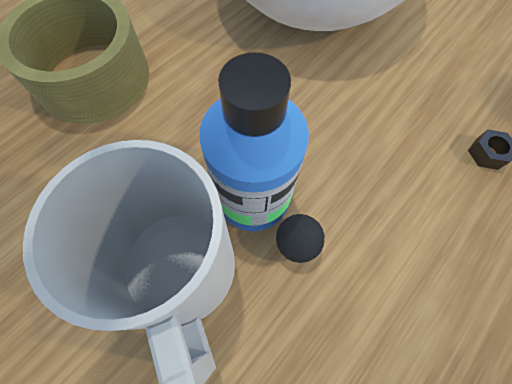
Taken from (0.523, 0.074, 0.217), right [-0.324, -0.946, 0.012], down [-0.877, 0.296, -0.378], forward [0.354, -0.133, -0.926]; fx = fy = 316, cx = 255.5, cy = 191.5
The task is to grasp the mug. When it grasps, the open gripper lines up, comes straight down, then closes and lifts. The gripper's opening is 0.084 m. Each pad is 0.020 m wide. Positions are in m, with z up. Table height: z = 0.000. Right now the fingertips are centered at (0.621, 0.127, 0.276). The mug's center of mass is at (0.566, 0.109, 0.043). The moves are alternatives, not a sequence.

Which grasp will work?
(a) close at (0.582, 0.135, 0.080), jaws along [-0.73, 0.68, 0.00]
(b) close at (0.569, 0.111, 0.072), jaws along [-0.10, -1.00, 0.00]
(b)

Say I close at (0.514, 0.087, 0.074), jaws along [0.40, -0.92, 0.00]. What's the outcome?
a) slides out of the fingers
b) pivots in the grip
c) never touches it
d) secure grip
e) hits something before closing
d
